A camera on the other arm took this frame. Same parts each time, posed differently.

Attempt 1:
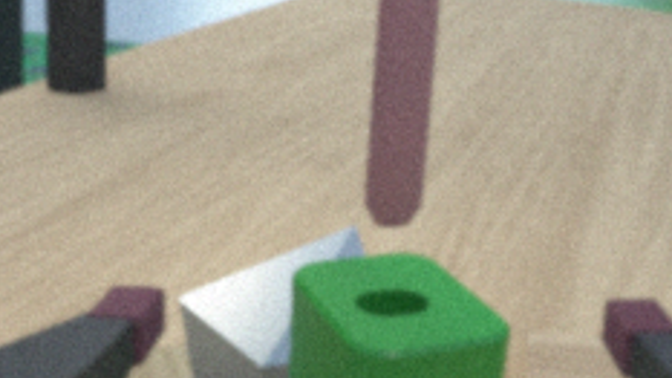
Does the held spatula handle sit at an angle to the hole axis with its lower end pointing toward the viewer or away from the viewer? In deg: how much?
0.1° toward

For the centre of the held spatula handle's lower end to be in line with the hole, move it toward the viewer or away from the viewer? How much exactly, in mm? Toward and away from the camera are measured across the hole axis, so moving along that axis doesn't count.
0.6 mm toward
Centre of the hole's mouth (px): (392, 302)
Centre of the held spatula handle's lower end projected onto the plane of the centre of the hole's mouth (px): (385, 300)

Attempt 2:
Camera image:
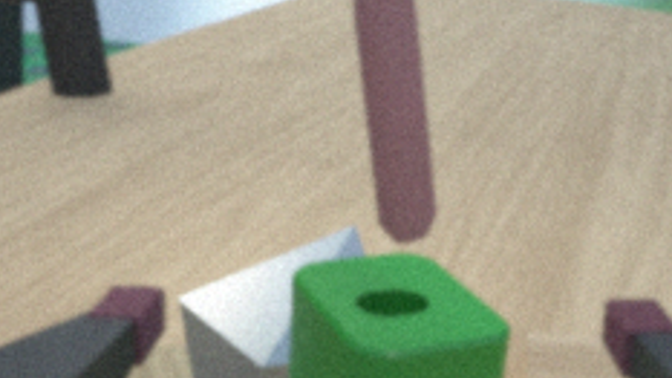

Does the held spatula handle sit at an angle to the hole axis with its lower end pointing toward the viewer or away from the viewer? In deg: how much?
2.0° away

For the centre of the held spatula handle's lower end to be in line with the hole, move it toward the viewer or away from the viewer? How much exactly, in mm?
4.0 mm away
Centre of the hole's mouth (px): (392, 302)
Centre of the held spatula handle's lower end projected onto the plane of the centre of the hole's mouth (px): (403, 312)

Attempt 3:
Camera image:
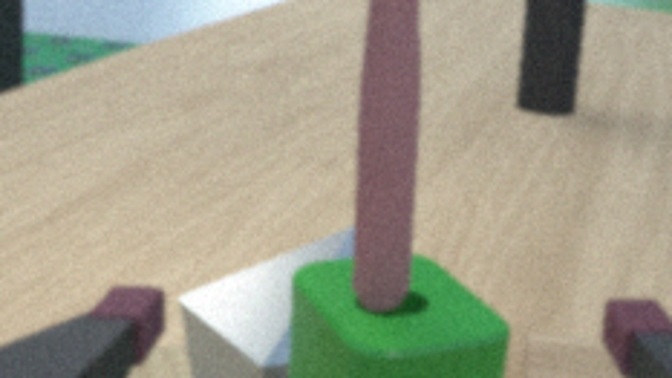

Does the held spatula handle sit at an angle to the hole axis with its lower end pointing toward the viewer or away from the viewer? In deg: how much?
0.8° away

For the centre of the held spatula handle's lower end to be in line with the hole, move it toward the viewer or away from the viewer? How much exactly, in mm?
2.9 mm away
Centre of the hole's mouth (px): (392, 302)
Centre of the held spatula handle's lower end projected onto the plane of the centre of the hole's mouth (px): (380, 307)

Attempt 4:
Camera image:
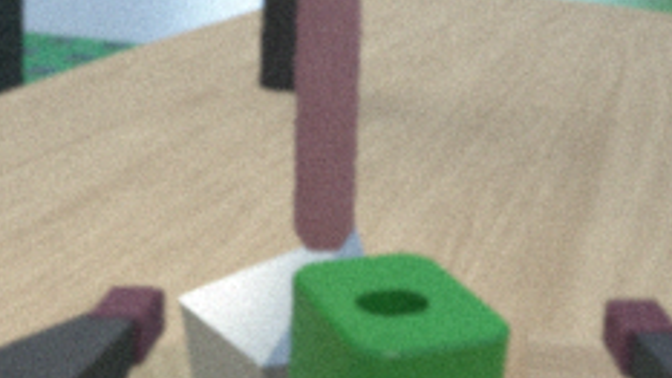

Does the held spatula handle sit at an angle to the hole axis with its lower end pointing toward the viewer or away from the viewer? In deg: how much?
3.5° toward

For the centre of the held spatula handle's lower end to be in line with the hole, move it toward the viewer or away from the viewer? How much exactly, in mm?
7.3 mm away
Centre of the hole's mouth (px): (392, 302)
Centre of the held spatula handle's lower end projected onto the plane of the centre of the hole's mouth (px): (319, 313)

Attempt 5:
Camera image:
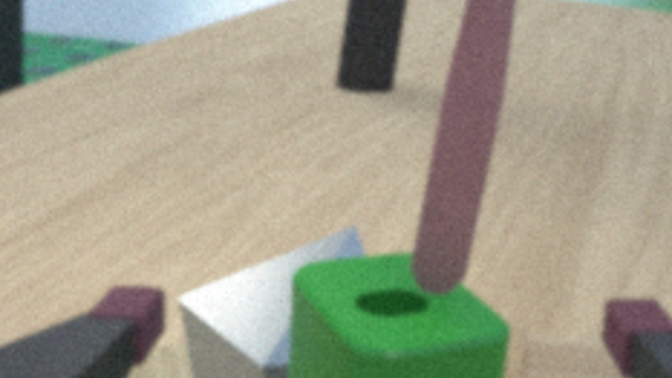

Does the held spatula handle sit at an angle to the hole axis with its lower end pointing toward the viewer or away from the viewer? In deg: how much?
1.5° away

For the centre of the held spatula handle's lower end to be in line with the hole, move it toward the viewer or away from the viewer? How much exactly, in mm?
5.1 mm toward
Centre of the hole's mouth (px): (392, 302)
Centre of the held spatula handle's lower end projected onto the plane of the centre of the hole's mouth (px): (433, 296)

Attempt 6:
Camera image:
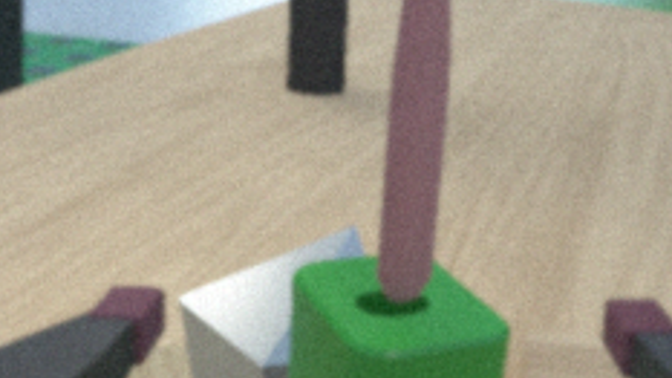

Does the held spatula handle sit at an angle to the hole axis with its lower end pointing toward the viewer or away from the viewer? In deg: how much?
0.0°

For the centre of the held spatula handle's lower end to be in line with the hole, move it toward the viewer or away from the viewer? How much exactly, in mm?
4.4 mm away
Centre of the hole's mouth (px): (392, 302)
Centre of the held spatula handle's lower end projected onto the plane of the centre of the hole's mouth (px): (401, 312)

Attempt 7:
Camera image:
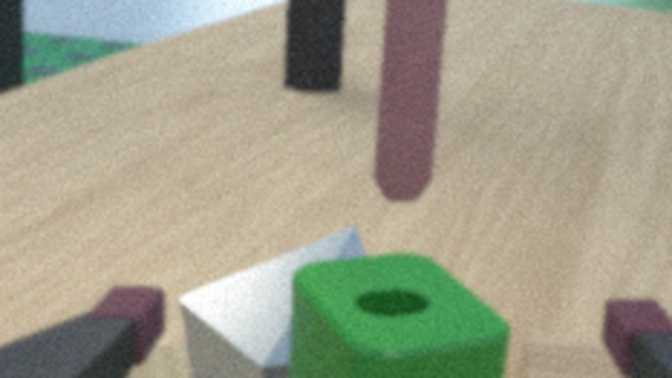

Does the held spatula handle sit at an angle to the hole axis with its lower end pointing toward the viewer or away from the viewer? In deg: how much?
0.0°

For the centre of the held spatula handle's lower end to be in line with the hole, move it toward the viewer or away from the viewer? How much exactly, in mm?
0.0 mm
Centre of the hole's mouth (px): (392, 302)
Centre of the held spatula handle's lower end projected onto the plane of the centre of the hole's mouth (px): (392, 302)

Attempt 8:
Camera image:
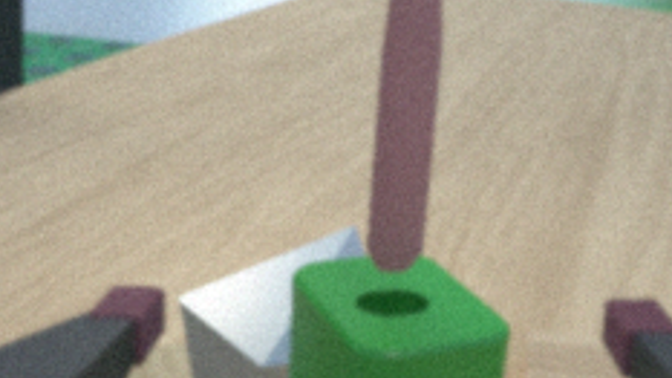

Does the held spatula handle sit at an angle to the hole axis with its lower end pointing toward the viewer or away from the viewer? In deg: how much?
0.2° toward

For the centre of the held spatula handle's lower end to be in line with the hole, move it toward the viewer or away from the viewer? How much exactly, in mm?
0.5 mm toward
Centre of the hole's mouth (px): (392, 302)
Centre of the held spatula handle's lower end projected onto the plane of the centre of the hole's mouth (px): (390, 301)
